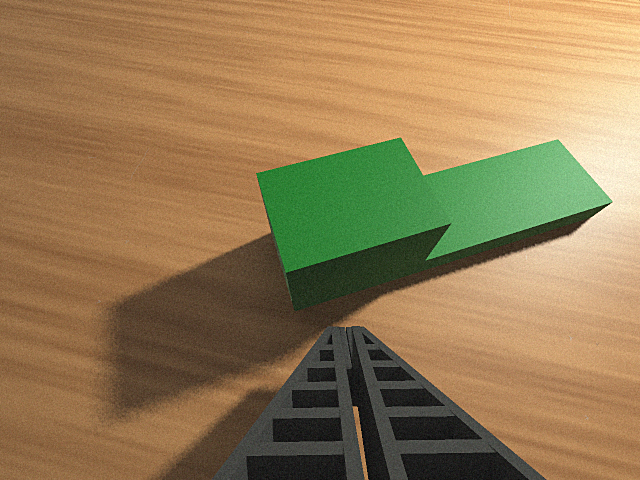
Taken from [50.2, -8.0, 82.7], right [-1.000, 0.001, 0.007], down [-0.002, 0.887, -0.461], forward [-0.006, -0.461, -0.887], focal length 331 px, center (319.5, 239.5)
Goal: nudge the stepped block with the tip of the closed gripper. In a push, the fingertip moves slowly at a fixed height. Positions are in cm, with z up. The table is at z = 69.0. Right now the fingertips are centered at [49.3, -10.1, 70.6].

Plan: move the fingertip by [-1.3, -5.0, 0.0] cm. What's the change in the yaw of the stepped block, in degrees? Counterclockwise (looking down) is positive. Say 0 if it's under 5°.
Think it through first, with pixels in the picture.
The push goes from [345, 343] to [371, 221].
In the picture, it goes mostly up.
The center of mass is at [400, 218].
The push's line passes left of the center of mass.
Pushing up, left of the center of mass, turns it clockwise.
Answer: -18
